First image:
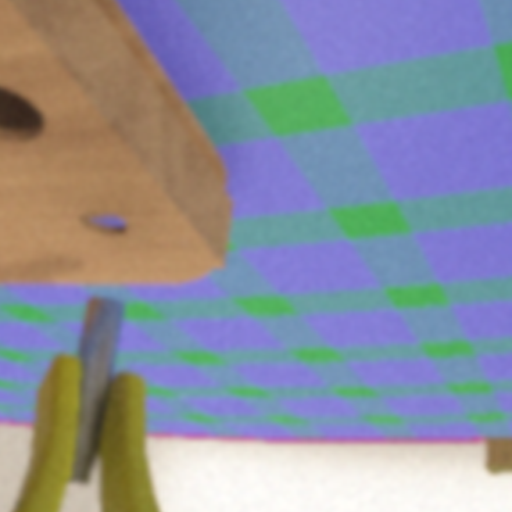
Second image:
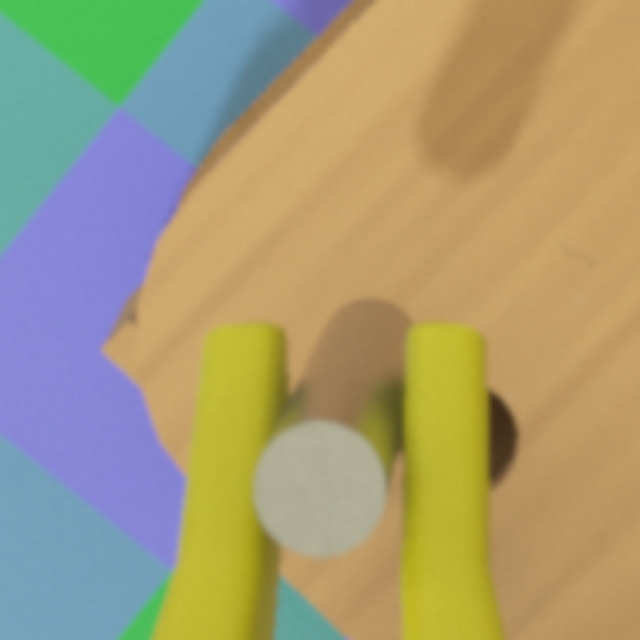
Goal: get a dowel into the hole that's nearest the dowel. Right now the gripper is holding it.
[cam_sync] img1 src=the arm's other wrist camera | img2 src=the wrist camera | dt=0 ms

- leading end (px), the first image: [106, 302]
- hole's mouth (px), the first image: [102, 223]
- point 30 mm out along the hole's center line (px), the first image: [65, 389]
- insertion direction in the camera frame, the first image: [0.19, -0.84, 0.51]
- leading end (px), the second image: [370, 350]
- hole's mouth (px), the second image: [458, 440]
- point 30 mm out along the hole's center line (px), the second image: [460, 613]
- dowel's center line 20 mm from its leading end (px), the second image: [342, 426]
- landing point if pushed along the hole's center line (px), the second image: [375, 308]
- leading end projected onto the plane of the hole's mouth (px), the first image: [117, 251]
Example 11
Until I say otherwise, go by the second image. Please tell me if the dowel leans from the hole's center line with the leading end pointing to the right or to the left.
right
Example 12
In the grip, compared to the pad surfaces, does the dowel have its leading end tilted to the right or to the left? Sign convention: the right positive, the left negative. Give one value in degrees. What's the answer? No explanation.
+3
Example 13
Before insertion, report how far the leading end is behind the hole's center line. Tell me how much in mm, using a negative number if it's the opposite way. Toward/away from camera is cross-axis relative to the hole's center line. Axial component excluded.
-9.3
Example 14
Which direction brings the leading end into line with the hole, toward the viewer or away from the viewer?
away
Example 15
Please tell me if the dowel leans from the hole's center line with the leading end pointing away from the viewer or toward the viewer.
away
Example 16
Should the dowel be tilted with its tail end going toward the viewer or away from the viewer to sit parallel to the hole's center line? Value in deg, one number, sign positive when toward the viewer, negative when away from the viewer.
-4
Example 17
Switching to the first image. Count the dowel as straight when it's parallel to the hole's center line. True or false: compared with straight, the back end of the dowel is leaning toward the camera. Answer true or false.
false
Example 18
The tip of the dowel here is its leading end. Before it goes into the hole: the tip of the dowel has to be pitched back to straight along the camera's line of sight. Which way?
Away from the lens
